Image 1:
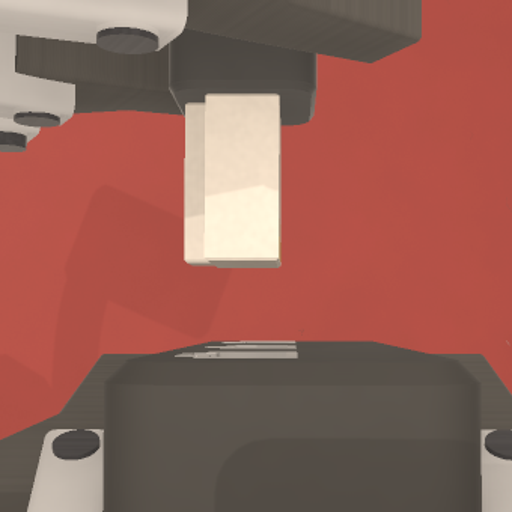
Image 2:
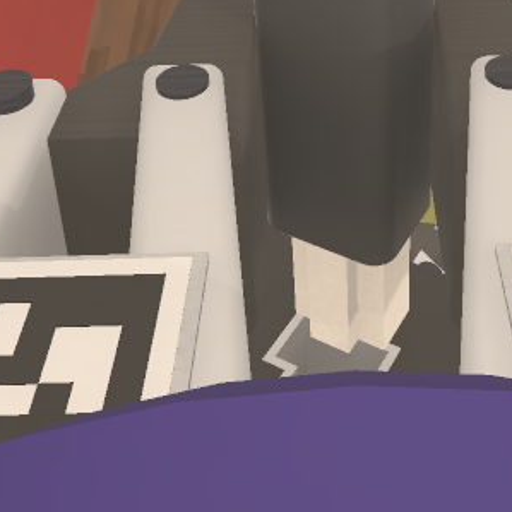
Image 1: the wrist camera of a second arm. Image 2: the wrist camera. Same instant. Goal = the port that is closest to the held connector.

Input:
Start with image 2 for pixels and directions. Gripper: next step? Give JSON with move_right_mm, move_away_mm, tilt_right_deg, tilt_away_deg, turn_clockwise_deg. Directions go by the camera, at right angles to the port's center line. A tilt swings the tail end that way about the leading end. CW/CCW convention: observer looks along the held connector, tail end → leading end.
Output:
{"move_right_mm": -2.7, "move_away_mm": 1.9, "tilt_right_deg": 0, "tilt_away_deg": 0, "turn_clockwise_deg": 0}
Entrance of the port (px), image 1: (249, 354)
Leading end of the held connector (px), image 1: (245, 264)
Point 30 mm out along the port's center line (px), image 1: (250, 54)
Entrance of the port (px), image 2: (332, 354)
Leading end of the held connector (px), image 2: (352, 312)
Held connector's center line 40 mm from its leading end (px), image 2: (345, 19)
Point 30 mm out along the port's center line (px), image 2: (324, 157)
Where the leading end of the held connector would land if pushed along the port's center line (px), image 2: (354, 366)
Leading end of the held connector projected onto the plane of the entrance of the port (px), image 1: (244, 356)

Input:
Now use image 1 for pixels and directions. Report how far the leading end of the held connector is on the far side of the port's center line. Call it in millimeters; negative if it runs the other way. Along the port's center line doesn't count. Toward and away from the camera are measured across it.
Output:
-3.2

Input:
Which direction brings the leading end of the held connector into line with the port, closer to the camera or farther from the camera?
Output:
Farther
